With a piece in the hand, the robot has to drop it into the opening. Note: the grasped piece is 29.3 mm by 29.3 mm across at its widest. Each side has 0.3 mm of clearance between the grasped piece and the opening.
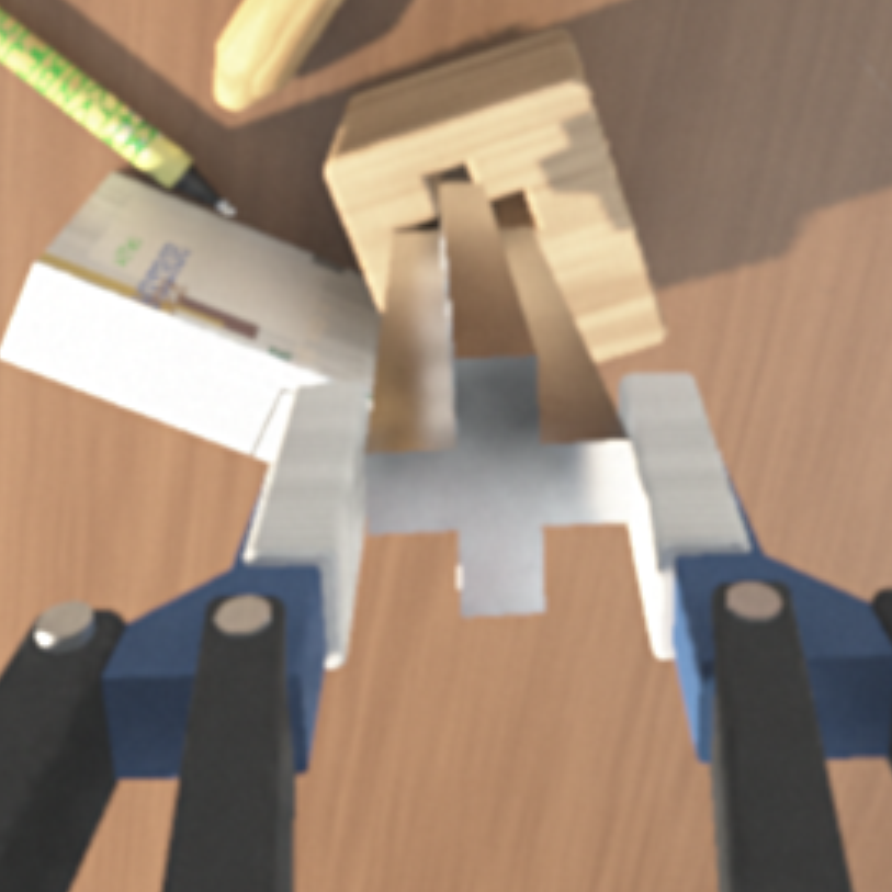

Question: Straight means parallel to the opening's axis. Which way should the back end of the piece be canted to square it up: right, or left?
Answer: It should be canted left.
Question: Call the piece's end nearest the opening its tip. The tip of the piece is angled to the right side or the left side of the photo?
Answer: It is angled to the left side.
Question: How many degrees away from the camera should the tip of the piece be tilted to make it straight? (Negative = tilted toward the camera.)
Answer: -11°
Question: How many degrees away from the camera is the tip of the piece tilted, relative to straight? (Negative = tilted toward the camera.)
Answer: 11°
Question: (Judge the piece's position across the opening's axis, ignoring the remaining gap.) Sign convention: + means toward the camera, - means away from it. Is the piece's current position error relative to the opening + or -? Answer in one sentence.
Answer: The error is +.
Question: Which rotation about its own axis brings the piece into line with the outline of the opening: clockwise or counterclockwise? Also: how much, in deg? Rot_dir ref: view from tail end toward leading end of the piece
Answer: 17 degrees counterclockwise
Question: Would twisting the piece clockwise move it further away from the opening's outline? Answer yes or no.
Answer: Yes
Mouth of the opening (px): (468, 230)
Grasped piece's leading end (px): (463, 251)
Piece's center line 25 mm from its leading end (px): (467, 278)
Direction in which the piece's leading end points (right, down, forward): [-0.06, -0.11, 0.99]
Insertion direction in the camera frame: [-0.02, -0.30, 0.95]
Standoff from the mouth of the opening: 16 mm
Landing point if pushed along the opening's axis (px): (464, 223)
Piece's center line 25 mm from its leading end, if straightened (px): (461, 303)
